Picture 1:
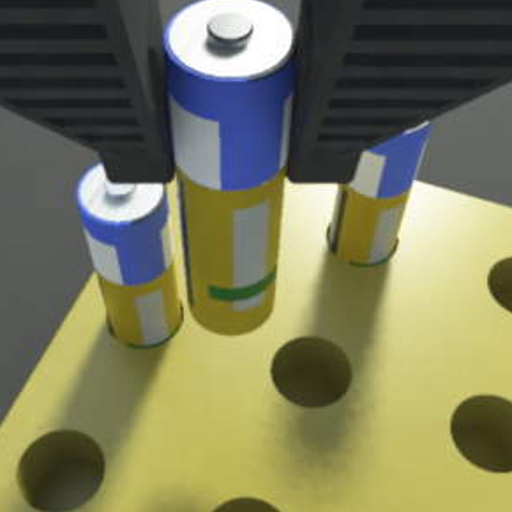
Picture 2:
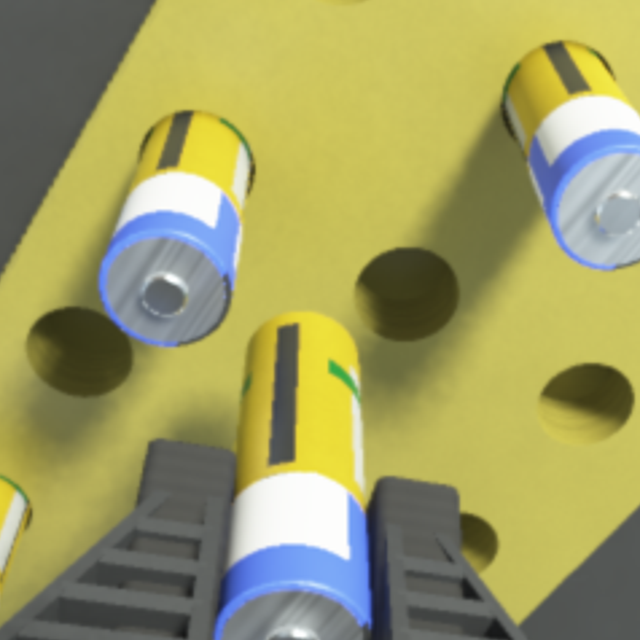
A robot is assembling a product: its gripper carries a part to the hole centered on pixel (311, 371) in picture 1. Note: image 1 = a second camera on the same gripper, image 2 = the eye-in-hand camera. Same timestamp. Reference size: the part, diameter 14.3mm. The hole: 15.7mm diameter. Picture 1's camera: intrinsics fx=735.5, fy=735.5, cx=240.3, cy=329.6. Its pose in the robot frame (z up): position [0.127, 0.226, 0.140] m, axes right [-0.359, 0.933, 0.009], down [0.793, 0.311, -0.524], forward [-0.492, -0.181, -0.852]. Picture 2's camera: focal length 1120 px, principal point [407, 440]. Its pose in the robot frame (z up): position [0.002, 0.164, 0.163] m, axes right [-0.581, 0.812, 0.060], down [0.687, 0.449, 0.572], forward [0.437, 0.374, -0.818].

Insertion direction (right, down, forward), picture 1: [-0.01, 0.52, 0.85]
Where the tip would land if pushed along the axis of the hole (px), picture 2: [304, 274]

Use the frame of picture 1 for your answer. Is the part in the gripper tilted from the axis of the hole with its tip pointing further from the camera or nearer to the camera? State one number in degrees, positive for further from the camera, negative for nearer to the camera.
0
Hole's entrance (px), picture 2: [406, 295]

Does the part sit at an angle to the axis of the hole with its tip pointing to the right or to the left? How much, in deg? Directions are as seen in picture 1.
0°
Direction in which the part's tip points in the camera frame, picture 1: [-0.01, 0.52, 0.85]
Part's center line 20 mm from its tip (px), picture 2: [298, 450]
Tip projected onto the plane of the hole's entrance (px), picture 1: [231, 370]
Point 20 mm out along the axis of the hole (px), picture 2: [415, 365]
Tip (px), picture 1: [231, 300]
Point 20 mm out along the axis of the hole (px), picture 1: [322, 314]
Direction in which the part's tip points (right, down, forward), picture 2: [-0.06, -0.57, 0.82]

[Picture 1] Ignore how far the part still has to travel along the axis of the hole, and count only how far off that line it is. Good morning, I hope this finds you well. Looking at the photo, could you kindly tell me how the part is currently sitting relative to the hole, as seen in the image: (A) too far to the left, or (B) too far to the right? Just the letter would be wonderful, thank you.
A

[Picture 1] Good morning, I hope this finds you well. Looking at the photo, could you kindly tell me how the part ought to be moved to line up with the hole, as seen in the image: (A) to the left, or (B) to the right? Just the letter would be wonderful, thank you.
B
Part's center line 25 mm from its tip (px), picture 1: [230, 196]
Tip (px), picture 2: [301, 359]
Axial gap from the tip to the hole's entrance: 24.1 mm

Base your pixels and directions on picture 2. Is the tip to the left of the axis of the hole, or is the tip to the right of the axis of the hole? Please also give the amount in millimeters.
Left, 14.7 mm

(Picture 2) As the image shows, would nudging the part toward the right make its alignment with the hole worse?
No

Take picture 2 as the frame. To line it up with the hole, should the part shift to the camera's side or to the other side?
the other side

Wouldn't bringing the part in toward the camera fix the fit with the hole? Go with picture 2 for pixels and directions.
No
